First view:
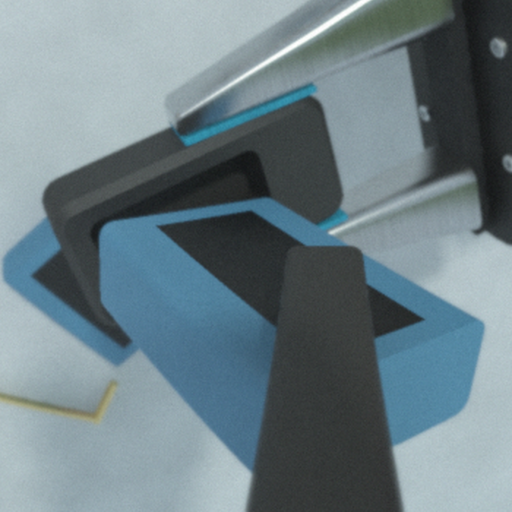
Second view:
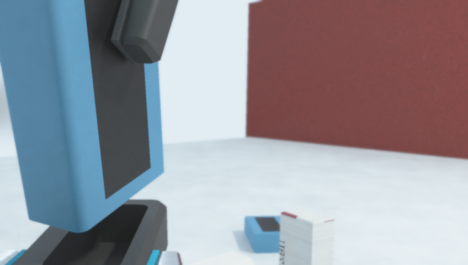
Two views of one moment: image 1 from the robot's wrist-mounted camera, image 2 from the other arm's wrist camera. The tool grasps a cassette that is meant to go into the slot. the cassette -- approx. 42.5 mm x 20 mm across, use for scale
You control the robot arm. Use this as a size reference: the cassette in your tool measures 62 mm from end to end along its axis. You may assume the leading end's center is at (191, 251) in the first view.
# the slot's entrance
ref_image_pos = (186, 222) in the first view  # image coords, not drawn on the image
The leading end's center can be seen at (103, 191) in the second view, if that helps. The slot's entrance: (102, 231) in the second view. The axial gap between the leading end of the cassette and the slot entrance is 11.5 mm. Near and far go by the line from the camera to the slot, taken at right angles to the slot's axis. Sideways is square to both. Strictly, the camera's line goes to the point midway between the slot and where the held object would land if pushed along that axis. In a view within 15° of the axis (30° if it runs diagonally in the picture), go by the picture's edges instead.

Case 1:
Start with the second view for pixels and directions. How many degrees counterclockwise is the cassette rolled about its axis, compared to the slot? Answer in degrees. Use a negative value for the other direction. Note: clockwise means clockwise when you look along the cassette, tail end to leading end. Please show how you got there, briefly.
Across its leading end, its midline runs from (77, 185) to (131, 197)
Matched to the slot, that would run from (71, 191) to (136, 191)
So it's rolled about 22° clockwise
Answer: -22

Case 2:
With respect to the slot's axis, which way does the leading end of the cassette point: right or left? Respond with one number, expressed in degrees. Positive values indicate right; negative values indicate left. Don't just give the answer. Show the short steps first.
Leading end at (103, 191)
50 mm back along its center line: (85, 22)
If it were straight, that would be at (93, 22)
The difference has a component of 7.7 px left
At about 3.86 px/mm, that's 7.7 / 3.86 = 2.0 mm
Its tail end leans asin(2.0 / 50) = 2° that way, so its leading end points right
Answer: +2

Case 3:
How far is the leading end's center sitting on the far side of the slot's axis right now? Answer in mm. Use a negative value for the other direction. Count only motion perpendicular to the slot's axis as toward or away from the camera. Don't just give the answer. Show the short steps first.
The second view: leading end at (103, 191), slot at (102, 231)
The first view: leading end at (191, 251), slot at (186, 222)
Let g be the gap along the axis, d the offset away from the second view's camera, and s the offset to the right in the second view
s ≈ 1.0 mm
In the second view it looks 11.8 mm out along the axis: 0.91 g + 0.42 d = 11.8
In the first view it looks -3.3 mm across the axis (right is positive): -1.0 d - 0.03 s = -3.3
Solving: g = 11.5 mm, d = 3.3 mm
Answer: +3.3

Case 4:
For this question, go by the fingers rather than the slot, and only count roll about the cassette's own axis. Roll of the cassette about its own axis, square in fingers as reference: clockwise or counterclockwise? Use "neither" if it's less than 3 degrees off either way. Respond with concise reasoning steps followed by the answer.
Across its leading end, its midline runs from (77, 185) to (131, 197)
Square in the fingers, that would run from (75, 187) to (133, 195)
So it's rolled about 7° clockwise
Answer: clockwise

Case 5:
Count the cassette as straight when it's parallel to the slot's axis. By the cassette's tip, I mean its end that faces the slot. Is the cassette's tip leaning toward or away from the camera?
It's leaning away from the camera.
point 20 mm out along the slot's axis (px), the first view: (221, 263)
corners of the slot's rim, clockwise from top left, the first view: (85, 226), (256, 145), (277, 216), (119, 296)
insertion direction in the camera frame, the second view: [-0.01, 0.97, 0.23]
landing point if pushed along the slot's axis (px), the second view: (105, 226)
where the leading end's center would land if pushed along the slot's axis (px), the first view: (173, 228)
